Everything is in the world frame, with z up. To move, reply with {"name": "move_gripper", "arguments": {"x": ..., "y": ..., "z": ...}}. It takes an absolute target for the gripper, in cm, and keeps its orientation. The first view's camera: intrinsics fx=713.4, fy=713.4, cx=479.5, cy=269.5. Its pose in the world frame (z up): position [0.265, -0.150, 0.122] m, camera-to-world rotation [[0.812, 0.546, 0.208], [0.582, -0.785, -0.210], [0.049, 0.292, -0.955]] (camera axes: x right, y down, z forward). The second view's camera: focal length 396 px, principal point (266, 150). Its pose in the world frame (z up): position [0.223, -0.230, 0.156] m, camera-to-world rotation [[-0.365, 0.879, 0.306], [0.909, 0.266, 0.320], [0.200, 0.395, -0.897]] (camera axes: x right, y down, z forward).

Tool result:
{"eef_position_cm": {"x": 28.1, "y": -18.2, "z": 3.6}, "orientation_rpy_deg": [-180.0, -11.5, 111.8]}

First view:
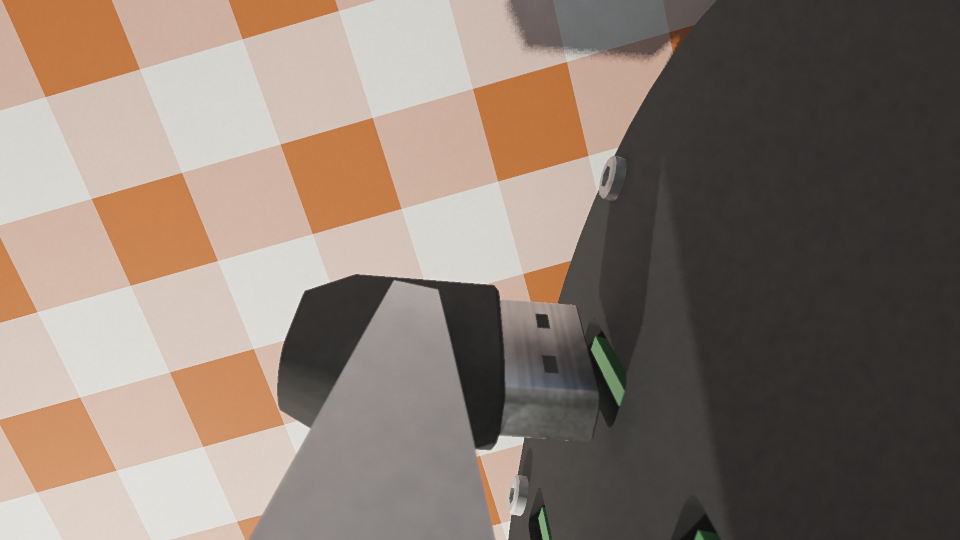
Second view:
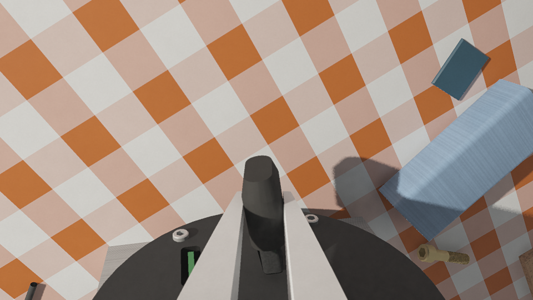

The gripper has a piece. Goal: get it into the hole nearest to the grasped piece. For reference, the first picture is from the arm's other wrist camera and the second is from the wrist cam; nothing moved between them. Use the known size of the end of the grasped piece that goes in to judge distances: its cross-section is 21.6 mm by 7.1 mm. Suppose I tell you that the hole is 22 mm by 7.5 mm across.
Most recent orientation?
[-180.0, -11.5, 111.8]
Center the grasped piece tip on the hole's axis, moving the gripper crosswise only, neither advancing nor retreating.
{"name": "move_gripper", "arguments": {"x": 28.1, "y": -18.3, "z": 3.2}}
